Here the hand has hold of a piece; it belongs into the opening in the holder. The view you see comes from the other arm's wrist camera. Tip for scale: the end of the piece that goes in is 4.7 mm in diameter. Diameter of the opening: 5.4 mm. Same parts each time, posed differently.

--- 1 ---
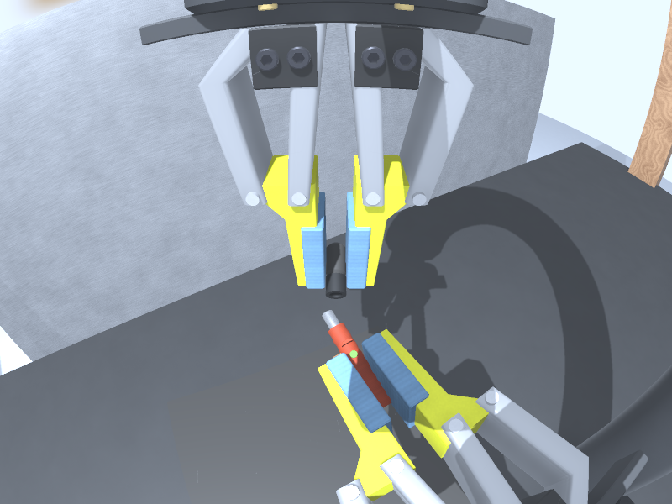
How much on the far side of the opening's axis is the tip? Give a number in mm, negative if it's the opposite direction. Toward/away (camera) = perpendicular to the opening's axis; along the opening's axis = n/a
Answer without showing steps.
-1.7
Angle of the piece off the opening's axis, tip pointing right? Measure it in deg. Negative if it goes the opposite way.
-30
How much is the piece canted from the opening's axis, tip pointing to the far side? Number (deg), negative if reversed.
1
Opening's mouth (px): (336, 295)
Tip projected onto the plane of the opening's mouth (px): (327, 293)
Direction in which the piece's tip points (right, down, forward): [-0.50, -0.76, 0.42]

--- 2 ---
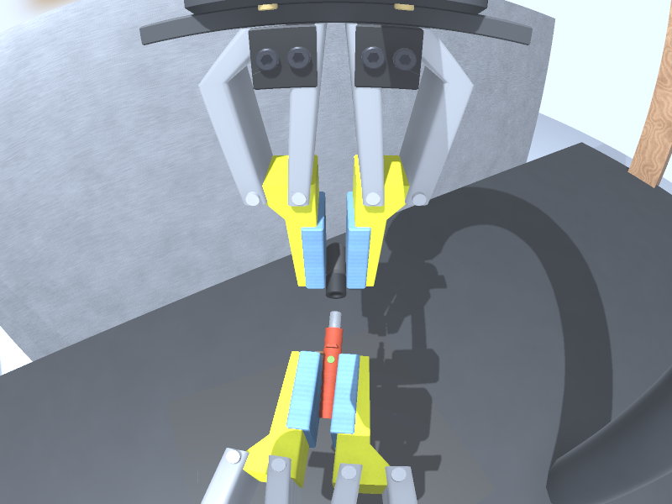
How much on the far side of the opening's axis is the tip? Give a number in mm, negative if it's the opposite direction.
3.1
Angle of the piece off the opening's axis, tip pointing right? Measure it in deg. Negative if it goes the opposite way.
4
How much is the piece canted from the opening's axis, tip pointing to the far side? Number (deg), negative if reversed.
-1
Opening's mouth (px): (336, 295)
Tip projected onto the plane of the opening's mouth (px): (335, 297)
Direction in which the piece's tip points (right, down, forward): [0.08, -0.88, 0.47]

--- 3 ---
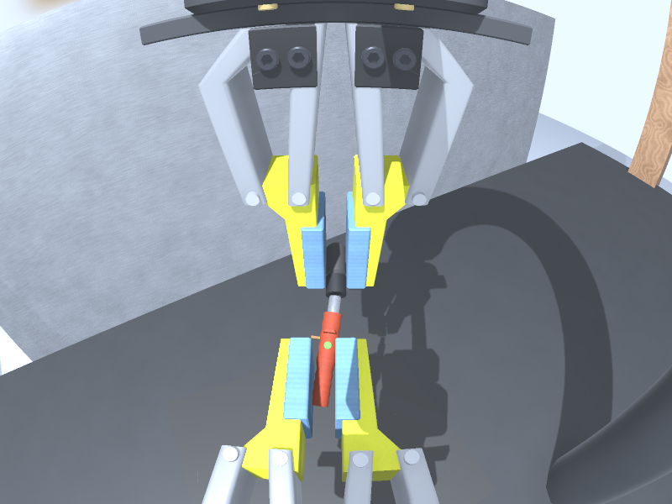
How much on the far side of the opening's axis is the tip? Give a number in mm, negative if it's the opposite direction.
-4.3
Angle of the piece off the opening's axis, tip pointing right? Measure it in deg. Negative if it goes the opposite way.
8
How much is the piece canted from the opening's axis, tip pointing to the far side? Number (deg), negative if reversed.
-3
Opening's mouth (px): (336, 295)
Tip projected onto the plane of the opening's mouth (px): (335, 291)
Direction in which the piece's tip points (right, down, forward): [0.14, -0.89, 0.43]

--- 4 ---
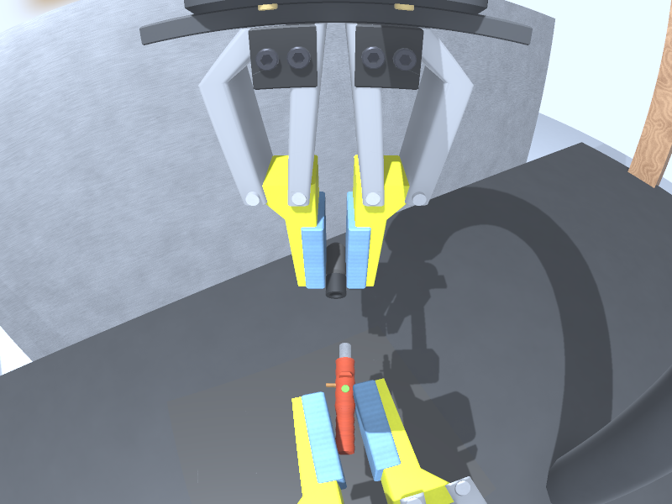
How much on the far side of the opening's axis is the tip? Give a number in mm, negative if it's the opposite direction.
1.6
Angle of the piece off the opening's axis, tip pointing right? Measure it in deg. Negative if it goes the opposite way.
1
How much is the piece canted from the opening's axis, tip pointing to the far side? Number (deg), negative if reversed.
18
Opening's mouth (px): (336, 295)
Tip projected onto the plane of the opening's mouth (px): (344, 296)
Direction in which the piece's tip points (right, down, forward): [0.01, -0.69, 0.72]

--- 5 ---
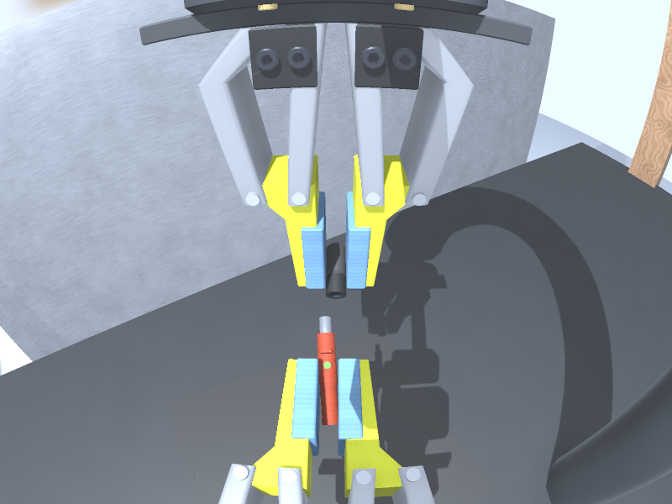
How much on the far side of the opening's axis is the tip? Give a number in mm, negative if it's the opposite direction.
2.1
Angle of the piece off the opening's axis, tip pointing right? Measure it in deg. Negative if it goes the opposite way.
-3
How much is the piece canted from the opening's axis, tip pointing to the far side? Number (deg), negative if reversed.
0
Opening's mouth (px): (336, 295)
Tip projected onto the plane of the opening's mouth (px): (325, 296)
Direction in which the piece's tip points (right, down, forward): [-0.06, -0.88, 0.48]

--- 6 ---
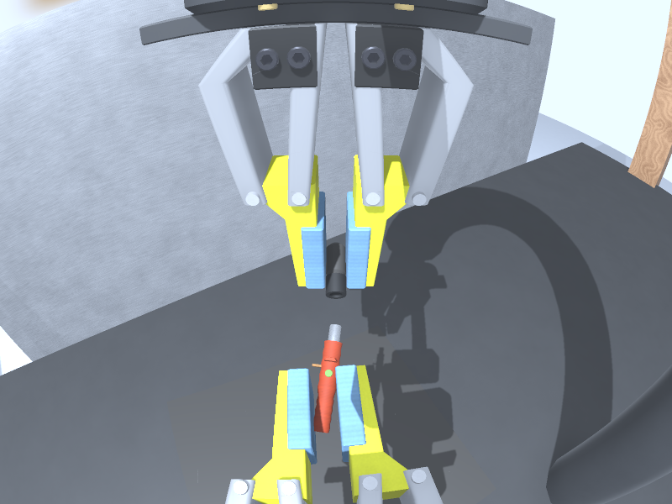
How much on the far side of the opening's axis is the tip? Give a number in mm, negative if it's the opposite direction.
3.1
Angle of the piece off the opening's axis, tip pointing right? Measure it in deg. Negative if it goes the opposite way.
8
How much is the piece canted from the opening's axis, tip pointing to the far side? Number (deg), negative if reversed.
0
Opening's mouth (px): (336, 295)
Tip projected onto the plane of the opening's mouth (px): (335, 297)
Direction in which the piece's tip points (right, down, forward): [0.13, -0.87, 0.48]

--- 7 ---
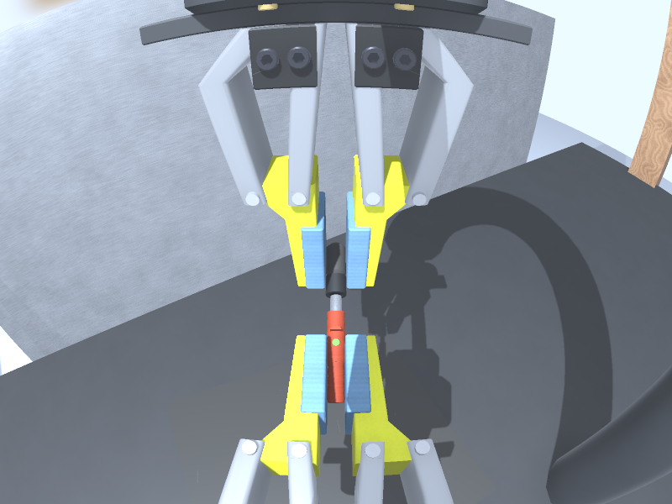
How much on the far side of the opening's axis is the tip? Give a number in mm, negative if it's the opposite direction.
0.0
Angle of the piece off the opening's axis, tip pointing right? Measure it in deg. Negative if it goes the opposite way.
0
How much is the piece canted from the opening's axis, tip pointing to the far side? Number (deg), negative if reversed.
0
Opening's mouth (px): (336, 295)
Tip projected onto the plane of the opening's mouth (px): (336, 295)
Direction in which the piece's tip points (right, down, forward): [0.00, -0.88, 0.48]

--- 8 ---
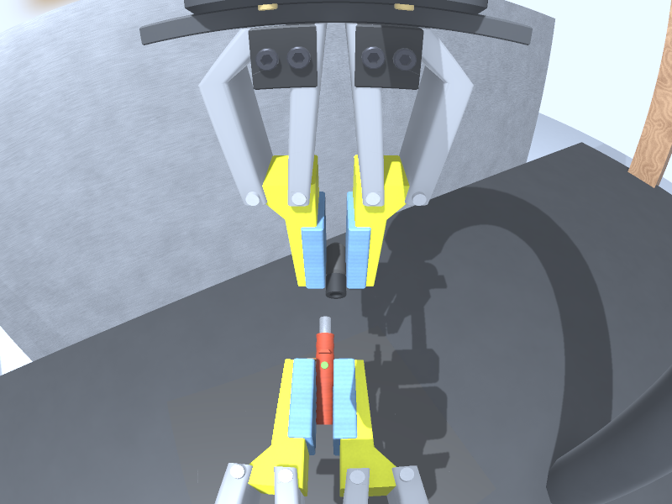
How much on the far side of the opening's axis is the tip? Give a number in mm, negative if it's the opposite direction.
3.0
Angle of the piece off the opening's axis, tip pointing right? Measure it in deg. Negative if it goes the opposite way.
0
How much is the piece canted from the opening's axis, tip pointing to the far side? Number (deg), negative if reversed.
0
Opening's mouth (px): (336, 295)
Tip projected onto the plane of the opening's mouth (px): (325, 297)
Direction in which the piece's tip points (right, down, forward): [0.00, -0.88, 0.48]
